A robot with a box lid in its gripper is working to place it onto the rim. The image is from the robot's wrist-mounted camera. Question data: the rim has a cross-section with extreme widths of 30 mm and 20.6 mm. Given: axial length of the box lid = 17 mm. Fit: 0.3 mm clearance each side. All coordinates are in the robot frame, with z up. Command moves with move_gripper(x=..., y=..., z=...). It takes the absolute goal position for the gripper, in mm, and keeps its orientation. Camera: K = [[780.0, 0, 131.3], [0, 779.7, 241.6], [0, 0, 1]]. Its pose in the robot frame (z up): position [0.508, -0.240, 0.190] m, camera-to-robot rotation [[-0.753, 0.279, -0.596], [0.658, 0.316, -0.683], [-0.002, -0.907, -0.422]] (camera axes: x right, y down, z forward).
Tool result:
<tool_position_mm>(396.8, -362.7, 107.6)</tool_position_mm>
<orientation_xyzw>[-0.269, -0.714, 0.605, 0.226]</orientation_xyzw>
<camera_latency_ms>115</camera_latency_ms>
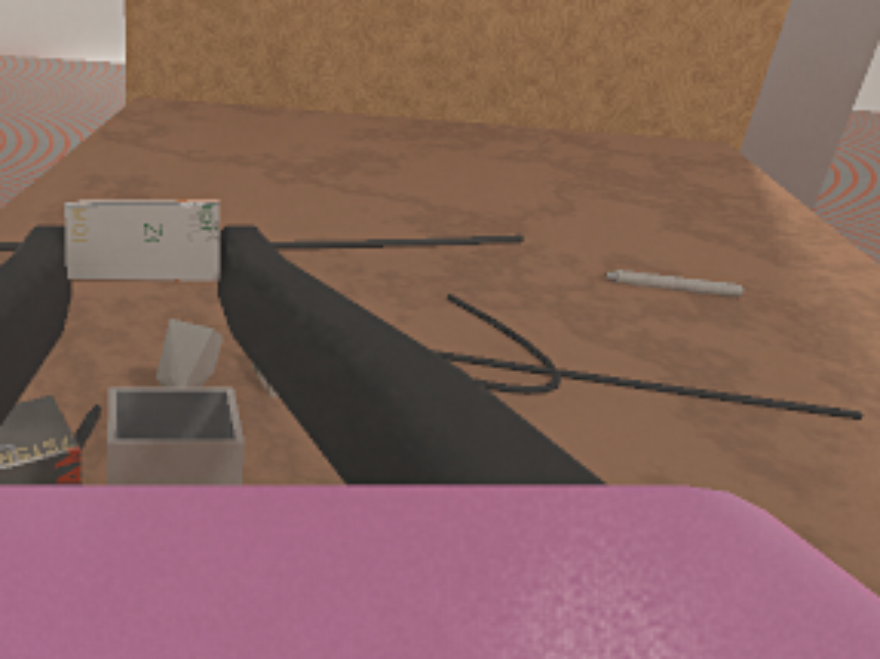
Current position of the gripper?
(396.8, -362.7, 107.6)

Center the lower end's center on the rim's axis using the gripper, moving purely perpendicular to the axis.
move_gripper(x=401.7, y=-347.9, z=107.6)
